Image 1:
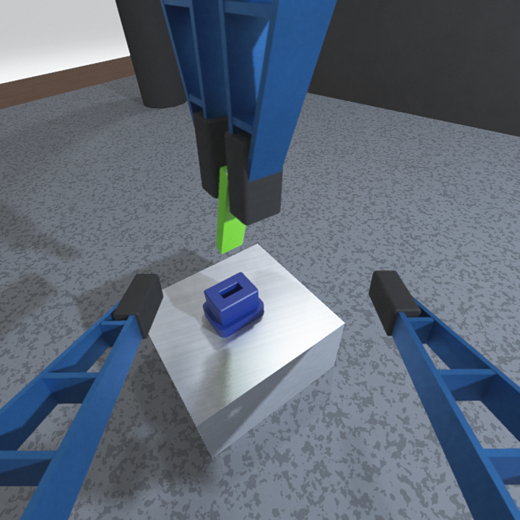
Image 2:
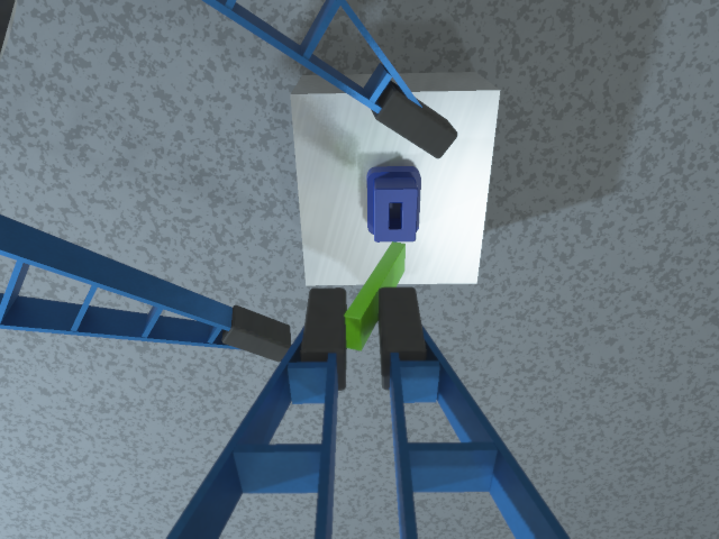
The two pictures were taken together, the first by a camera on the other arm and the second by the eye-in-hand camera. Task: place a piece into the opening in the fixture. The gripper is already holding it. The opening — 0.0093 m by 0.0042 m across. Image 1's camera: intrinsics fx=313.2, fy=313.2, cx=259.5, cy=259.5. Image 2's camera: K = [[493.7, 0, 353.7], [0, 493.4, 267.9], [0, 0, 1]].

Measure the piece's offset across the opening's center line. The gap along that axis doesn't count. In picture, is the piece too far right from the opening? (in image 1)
Yes

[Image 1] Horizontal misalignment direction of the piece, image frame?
right

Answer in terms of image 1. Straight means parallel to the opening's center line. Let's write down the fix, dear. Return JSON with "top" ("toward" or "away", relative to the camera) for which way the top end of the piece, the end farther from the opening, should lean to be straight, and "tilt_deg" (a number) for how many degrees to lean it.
{"top": "away", "tilt_deg": 18}

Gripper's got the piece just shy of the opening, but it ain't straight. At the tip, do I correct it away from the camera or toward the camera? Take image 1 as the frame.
Toward

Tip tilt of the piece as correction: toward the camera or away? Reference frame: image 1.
As correction, the tip should be tilted 18° toward the camera.

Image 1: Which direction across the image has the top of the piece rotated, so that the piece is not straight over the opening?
Right
